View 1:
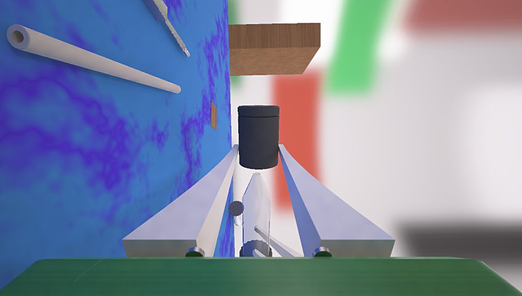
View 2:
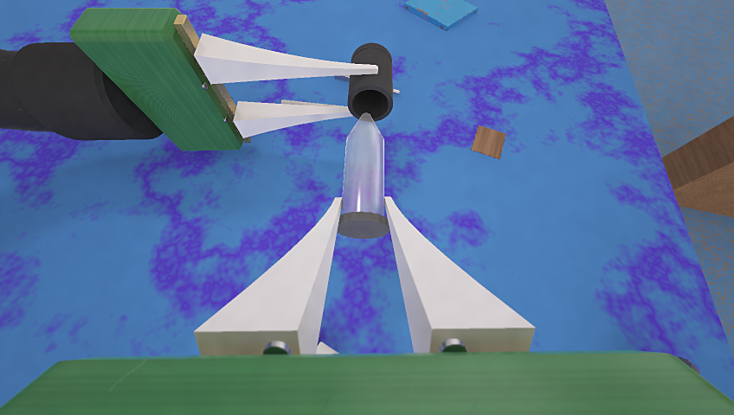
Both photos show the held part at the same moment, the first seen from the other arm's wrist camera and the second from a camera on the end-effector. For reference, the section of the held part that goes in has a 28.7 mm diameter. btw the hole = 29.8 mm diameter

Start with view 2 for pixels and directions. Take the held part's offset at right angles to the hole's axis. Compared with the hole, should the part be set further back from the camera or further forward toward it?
Further forward
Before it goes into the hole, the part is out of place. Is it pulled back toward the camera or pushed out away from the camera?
Pushed out
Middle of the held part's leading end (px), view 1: (257, 173)
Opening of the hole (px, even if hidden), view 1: (258, 162)
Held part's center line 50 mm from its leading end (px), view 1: (256, 218)
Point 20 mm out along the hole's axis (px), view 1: (258, 181)
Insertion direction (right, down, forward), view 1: [0.00, -0.97, -0.25]
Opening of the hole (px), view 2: (370, 105)
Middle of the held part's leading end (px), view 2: (366, 116)
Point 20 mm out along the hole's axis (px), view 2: (369, 123)
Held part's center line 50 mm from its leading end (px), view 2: (364, 168)
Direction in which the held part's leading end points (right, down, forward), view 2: [0.03, -0.91, 0.42]
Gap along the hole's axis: 11 mm
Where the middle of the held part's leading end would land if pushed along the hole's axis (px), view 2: (366, 106)
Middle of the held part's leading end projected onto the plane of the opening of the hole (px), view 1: (257, 163)
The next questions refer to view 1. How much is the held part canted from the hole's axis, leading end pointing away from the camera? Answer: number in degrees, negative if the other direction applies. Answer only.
0
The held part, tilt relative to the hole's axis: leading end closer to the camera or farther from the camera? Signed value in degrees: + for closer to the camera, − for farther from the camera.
0
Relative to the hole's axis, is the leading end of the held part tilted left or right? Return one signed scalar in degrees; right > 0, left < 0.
1
